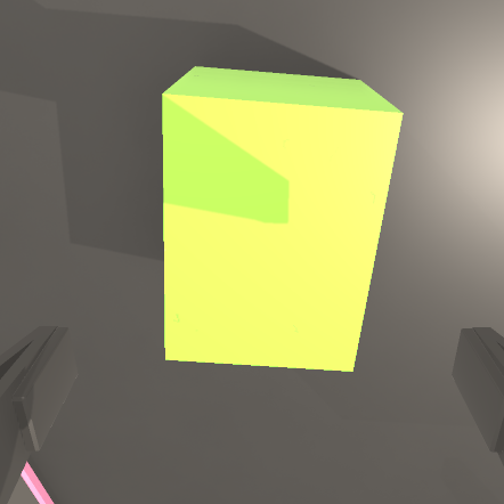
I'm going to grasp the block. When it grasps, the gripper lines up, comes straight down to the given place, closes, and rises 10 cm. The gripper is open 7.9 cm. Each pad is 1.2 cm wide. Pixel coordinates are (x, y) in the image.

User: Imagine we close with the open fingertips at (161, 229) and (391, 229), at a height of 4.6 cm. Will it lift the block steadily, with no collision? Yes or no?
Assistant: Yes
